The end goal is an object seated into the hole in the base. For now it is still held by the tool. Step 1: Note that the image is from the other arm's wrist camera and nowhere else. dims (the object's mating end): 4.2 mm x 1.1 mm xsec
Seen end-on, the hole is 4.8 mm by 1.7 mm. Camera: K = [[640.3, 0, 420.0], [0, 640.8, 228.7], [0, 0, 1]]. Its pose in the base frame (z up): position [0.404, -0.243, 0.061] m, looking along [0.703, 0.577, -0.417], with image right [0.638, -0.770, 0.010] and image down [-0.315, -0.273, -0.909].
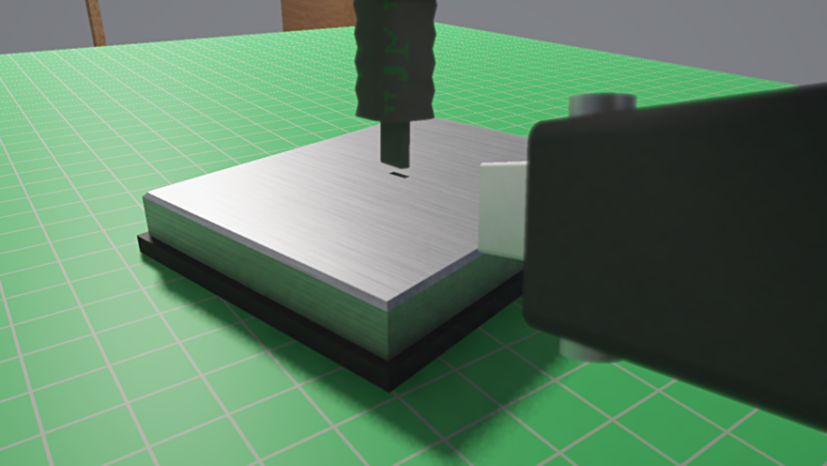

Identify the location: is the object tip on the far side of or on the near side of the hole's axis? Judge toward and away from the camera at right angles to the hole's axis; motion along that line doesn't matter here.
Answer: near side
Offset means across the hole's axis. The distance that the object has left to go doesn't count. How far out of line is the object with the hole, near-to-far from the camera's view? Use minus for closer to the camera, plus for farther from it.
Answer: -63.7 mm
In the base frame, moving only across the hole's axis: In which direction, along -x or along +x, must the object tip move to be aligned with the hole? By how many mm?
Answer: +x, 48.1 mm
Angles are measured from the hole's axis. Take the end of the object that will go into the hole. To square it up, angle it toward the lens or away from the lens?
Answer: Away from the lens
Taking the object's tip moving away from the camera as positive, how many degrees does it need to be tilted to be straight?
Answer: 6°
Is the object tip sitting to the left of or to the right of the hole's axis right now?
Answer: left
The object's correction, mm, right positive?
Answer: 0.7 mm
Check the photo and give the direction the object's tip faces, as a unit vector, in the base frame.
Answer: [-0.09, -0.07, -0.99]
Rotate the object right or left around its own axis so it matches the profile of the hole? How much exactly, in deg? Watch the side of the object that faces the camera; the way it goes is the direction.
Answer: right, 14°
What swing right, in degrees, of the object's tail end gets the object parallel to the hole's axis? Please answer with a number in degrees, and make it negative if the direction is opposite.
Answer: 0
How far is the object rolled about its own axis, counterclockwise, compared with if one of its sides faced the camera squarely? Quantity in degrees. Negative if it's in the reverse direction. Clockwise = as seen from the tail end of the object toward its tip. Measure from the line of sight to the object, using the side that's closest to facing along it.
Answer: 34
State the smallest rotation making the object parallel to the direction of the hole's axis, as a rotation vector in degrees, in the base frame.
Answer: [4, -5, 0]
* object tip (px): [394, 165]
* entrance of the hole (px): [399, 175]
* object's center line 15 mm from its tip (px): [394, 24]
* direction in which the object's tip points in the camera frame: [-0.01, 0.95, 0.32]
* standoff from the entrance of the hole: 24.1 mm
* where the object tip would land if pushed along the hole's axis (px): [396, 344]
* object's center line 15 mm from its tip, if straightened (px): [393, 25]
